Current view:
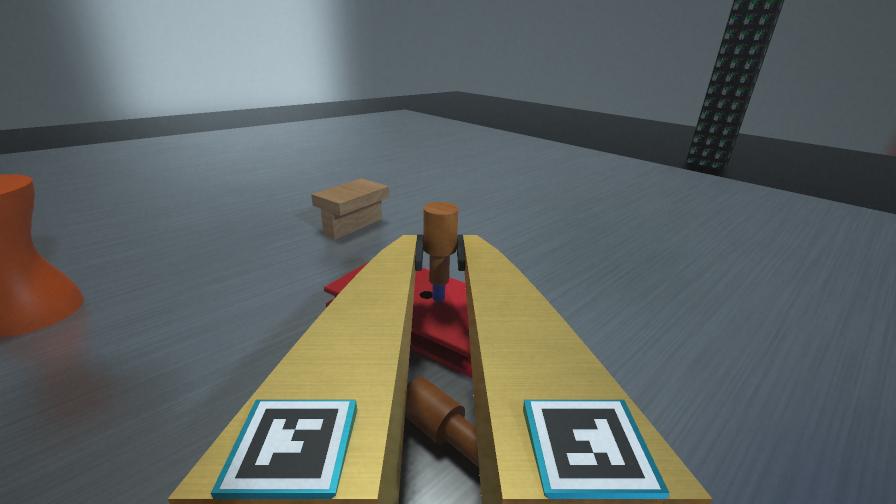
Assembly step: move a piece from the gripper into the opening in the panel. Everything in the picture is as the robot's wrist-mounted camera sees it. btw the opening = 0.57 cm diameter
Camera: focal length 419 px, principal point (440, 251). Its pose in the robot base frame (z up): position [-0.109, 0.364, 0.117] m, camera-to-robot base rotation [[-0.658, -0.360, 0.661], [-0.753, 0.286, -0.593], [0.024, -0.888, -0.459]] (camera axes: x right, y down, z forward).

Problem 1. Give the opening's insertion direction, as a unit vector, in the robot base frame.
[0.00, 0.00, -1.00]

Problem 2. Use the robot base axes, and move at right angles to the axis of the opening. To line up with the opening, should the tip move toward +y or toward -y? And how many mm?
0.2 mm -y

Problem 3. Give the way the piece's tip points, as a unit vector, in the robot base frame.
[0.00, 0.00, -1.00]

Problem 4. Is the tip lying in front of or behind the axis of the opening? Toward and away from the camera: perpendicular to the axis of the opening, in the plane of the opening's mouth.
in front

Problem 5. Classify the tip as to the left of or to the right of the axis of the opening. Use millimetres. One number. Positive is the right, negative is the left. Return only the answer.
4.8

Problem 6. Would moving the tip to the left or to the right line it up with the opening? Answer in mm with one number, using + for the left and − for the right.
4.8

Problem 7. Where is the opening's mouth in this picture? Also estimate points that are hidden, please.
(426, 294)

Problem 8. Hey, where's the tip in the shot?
(438, 298)

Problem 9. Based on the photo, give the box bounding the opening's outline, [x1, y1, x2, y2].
[419, 291, 433, 298]

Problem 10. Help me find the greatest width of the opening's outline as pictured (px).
14

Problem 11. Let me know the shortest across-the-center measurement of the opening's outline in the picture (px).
8

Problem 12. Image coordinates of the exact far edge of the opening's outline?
(426, 291)

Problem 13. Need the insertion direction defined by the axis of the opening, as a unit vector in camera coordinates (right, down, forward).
[-0.02, 0.89, 0.46]

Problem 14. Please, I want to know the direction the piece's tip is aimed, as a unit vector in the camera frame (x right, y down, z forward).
[-0.02, 0.89, 0.46]

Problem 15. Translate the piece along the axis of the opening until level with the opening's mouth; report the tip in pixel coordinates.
(438, 303)
